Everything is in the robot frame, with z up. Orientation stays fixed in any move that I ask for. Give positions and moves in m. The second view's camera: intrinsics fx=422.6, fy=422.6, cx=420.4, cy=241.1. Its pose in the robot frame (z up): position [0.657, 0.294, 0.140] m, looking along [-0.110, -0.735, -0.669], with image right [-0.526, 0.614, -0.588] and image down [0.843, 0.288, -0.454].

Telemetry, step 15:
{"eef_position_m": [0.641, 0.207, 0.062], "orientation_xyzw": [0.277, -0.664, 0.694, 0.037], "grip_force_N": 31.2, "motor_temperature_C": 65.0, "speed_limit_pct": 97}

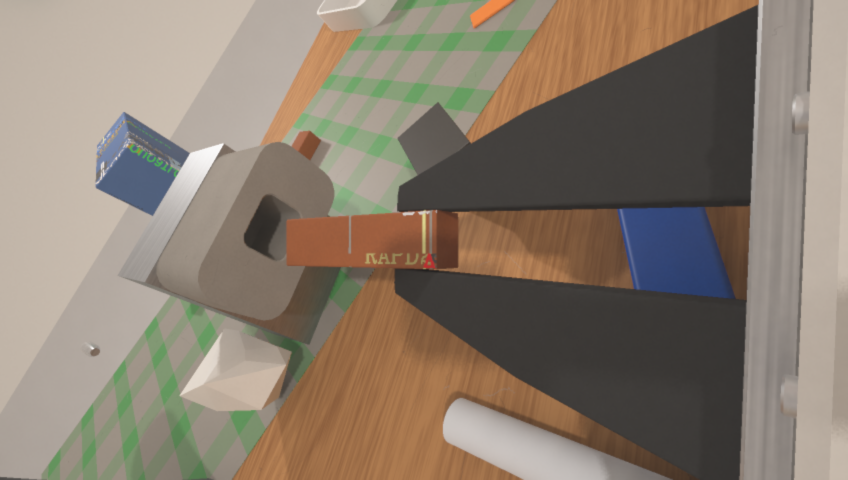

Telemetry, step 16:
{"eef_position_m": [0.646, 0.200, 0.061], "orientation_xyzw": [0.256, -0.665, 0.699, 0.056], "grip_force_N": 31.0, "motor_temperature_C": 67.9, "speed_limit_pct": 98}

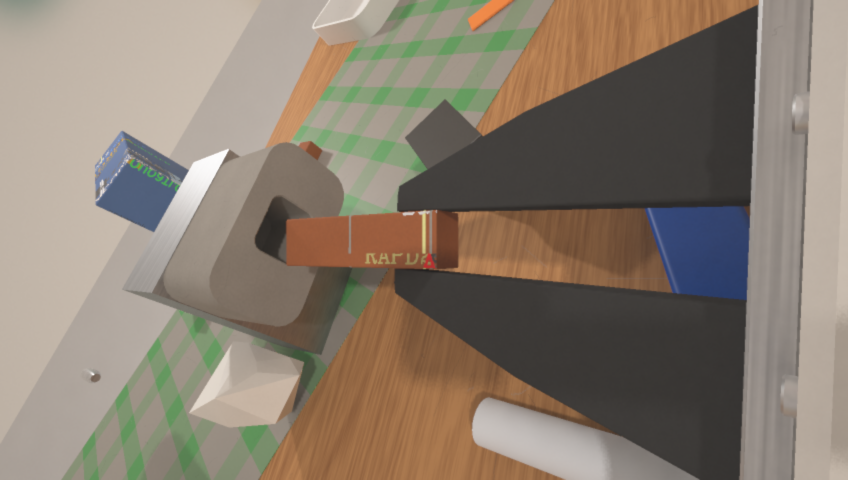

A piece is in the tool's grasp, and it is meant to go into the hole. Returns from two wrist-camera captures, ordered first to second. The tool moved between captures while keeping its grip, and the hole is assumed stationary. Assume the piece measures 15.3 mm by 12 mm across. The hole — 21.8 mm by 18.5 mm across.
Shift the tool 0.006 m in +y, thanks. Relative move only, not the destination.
[0.000, 0.006, 0.000]
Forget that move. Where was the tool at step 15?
[0.641, 0.207, 0.062]
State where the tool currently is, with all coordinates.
[0.646, 0.200, 0.061]
